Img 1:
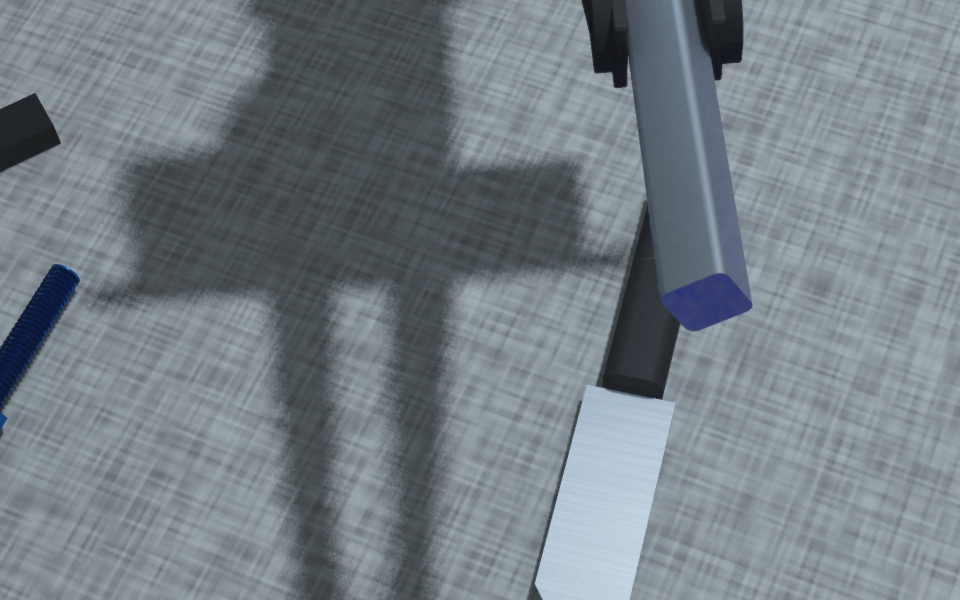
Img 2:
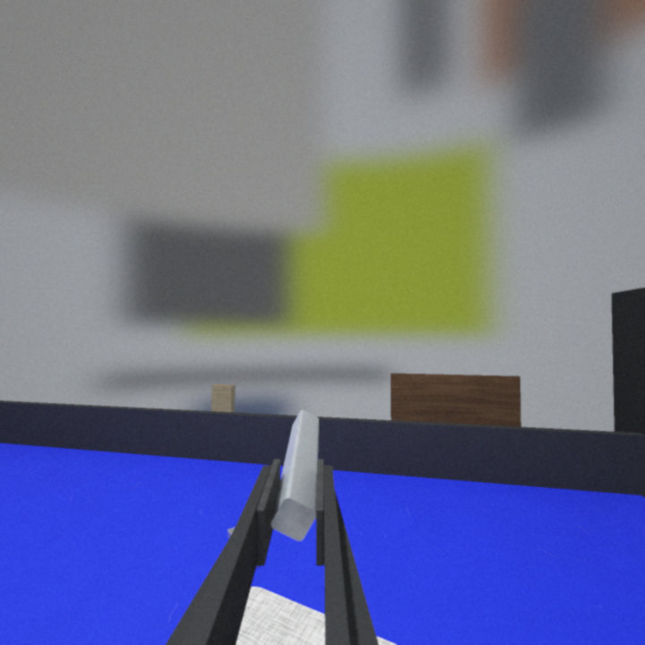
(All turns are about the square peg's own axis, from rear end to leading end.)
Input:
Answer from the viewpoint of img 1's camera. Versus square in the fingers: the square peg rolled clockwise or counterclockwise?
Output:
counterclockwise

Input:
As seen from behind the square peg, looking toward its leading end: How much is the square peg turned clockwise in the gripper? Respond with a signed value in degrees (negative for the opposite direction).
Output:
+29
